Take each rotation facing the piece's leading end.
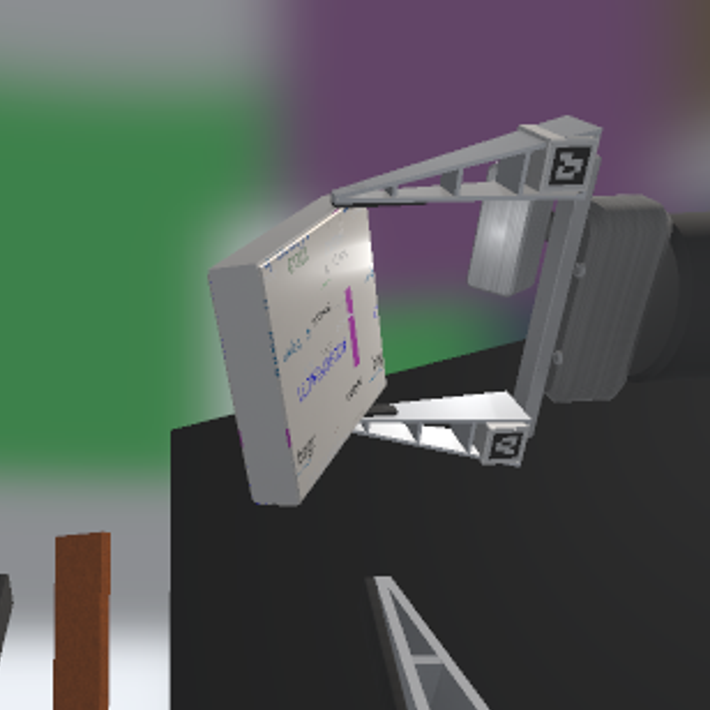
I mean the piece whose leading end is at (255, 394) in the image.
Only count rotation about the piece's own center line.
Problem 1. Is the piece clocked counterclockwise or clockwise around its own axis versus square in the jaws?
Counterclockwise
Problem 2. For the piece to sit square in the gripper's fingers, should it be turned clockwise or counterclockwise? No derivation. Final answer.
Clockwise
